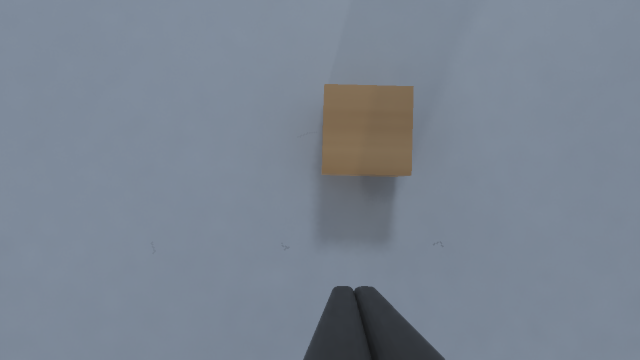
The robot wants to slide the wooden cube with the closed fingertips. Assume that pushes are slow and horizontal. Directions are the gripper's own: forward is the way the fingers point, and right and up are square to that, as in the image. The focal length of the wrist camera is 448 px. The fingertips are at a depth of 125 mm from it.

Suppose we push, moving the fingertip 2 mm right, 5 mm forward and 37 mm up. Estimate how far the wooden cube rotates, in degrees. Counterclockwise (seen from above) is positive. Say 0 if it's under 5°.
0

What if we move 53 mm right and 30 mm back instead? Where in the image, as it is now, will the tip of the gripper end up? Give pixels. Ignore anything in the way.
(610, 354)
